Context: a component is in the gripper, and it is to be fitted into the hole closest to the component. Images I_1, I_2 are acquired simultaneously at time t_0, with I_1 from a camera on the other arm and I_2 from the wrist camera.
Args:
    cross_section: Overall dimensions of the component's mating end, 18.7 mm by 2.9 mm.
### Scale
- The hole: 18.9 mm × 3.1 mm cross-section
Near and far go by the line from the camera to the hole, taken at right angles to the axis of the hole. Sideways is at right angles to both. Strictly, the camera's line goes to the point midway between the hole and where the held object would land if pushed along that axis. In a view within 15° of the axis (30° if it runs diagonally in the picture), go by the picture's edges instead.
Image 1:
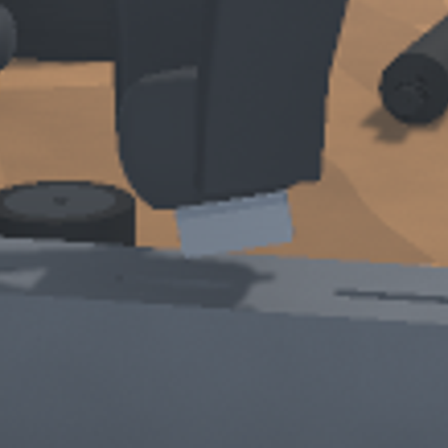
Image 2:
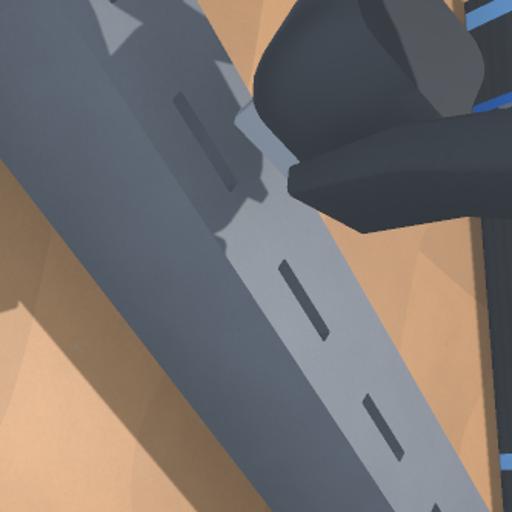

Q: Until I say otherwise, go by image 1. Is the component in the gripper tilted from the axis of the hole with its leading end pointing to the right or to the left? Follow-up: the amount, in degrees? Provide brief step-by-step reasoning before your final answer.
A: Leading end at (239, 248)
10 mm back along its center line: (228, 190)
If it were straight, that would be at (240, 190)
The difference has a component of 11.9 px to the left
At about 6.06 px/mm, that's 11.9 / 6.06 = 2.0 mm
Its tail end leans asin(2.0 / 10) = 12° that way, so its leading end points to the right
Final answer: 12 deg right

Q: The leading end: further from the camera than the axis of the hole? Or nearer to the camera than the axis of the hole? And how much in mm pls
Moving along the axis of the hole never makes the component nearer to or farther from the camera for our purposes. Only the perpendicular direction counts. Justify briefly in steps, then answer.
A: Image 1: leading end at (239, 248), hole at (173, 281)
Image 2: leading end at (270, 154), hole at (206, 143)
Let g be the gap along the axis, d the offset away from image 1's camera, and s the offset to the right in image 1
s ≈ 10.7 mm
In image 1 it looks 5.5 mm out along the axis: 0.94 g + 0.34 d - 0.01 s = 5.5
In image 2 it looks 6.5 mm across the axis (down is positive): -0.49 d + 0.87 s = 6.5
Solving: g = 3.9 mm, d = 5.7 mm
Final answer: 5.7 mm further

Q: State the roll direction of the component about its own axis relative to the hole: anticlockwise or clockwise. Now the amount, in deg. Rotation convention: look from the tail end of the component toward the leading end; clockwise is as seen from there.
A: 3 deg anticlockwise

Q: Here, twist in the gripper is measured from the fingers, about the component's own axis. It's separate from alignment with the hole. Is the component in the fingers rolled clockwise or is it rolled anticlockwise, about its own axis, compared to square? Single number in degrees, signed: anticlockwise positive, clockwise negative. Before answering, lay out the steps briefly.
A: Across its leading end, its midline runs from (187, 256) to (291, 239)
Square in the fingers, that would run from (189, 261) to (287, 234)
So it's rolled about 30° clockwise
Final answer: -30

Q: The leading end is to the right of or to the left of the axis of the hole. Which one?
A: right

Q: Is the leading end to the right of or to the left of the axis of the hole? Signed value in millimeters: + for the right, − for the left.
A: 10.7

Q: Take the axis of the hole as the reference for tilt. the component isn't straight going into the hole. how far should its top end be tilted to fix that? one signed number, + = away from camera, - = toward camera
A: -6°

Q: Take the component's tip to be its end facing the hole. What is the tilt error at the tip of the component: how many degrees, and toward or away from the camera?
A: 6° toward the camera

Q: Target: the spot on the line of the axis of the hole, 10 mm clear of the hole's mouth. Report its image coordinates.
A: (174, 222)

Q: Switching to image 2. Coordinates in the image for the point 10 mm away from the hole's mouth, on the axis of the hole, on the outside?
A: (252, 120)

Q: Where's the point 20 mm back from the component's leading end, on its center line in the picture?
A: (364, 81)

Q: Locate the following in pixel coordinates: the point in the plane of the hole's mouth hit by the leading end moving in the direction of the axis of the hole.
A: (253, 161)

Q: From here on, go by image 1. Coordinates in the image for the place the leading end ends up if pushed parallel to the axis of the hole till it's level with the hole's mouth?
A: (238, 269)

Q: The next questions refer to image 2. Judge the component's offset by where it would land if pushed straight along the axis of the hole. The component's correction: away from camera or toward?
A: Toward the camera.

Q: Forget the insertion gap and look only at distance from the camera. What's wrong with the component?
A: Too far from the camera.
